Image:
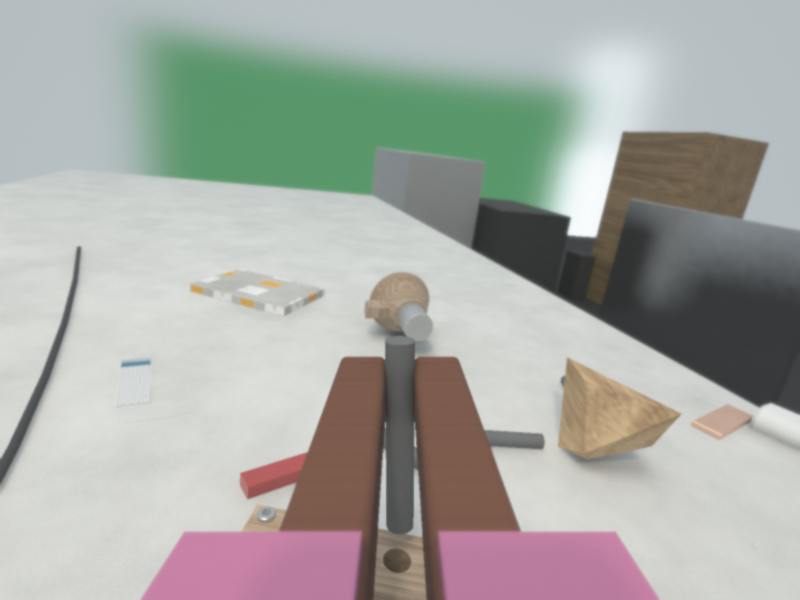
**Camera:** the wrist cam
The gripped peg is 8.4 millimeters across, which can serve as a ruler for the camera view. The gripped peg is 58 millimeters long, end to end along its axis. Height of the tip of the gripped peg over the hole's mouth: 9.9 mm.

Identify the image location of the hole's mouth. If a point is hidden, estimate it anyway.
(397, 560)

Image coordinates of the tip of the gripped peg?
(399, 524)

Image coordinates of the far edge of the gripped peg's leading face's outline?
(401, 515)

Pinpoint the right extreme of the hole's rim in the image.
(411, 563)

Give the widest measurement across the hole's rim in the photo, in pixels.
29

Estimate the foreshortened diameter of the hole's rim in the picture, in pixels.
24

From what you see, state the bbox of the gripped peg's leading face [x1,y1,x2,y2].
[386, 515, 413, 534]

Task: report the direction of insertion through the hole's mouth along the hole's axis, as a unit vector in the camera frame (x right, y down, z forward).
[-0.12, 0.94, 0.31]

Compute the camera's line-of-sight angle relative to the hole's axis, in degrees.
43

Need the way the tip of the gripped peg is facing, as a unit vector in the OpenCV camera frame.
[0.00, 0.98, 0.22]

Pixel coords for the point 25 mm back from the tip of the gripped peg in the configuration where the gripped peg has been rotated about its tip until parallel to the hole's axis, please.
(410, 455)

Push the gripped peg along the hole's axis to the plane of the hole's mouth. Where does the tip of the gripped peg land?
(396, 549)

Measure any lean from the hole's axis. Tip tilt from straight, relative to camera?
5° toward the camera.

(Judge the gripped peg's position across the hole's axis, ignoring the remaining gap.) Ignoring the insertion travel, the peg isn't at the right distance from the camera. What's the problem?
It's too far from the camera.

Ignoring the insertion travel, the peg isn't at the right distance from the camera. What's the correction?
Bring it closer to the camera.

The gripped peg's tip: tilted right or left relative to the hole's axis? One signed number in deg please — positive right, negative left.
7

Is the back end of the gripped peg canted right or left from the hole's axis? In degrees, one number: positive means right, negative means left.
-7

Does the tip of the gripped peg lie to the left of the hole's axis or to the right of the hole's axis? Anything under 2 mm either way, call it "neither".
neither

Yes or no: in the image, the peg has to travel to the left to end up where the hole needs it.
No
